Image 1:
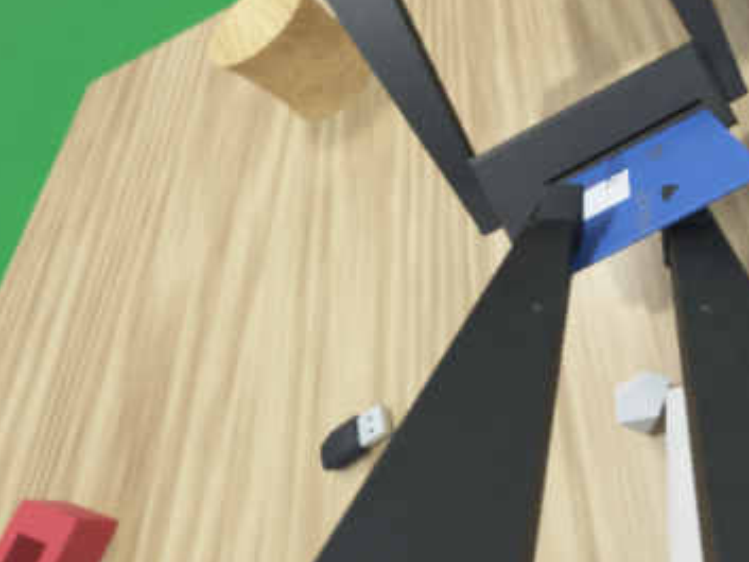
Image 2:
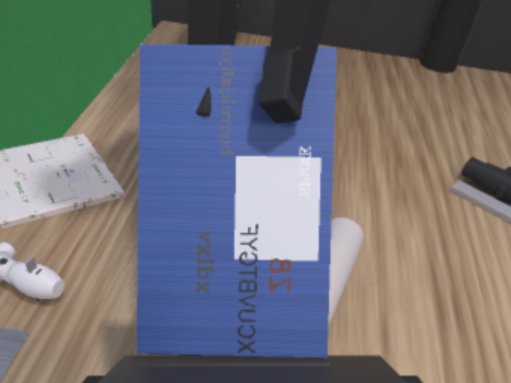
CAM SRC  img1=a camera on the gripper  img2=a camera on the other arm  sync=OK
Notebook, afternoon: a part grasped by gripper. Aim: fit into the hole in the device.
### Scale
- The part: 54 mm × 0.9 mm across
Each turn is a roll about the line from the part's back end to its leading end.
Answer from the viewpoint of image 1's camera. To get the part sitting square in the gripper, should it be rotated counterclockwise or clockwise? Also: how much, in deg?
Clockwise, 28.3°
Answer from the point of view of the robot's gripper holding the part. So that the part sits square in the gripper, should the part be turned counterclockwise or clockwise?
Clockwise
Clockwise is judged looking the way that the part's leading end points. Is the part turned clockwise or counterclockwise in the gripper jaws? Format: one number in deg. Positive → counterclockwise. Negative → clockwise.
28.3
